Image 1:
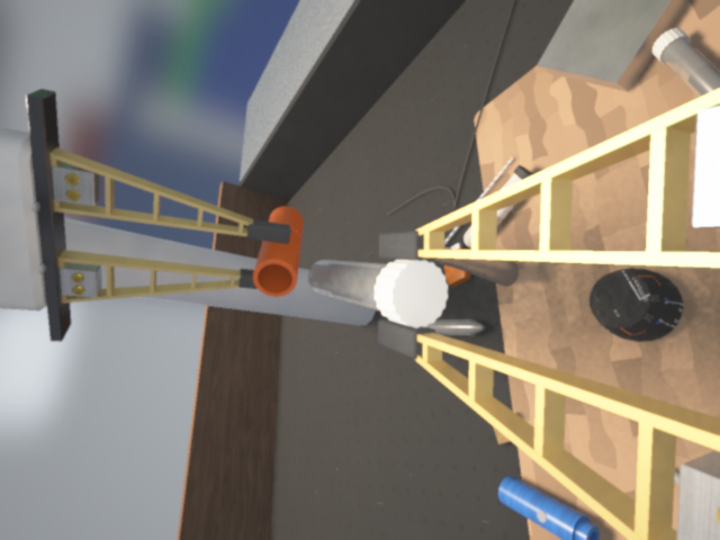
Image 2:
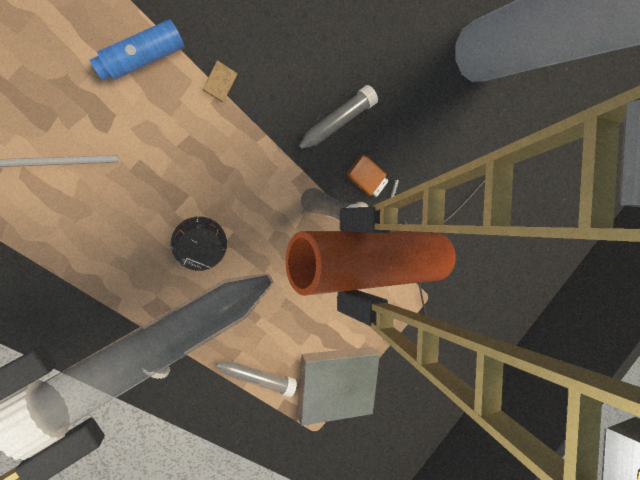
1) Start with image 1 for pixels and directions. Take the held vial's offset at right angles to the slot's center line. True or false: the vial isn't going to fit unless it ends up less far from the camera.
False
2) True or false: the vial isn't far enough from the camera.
True
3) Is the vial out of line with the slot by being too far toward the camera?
Yes
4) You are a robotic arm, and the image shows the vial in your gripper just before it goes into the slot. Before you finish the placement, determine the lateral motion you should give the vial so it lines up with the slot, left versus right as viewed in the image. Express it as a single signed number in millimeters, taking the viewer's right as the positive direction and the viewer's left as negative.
-20.6 mm
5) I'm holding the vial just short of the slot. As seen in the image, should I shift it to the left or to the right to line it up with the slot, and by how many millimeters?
To the left, 20.6 mm
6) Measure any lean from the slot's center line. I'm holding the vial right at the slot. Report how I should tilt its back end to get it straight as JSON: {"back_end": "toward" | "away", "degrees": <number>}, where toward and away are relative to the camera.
{"back_end": "away", "degrees": 29}
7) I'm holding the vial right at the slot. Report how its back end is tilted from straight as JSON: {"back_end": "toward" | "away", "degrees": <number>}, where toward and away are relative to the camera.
{"back_end": "toward", "degrees": 29}
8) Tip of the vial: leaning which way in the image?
Left
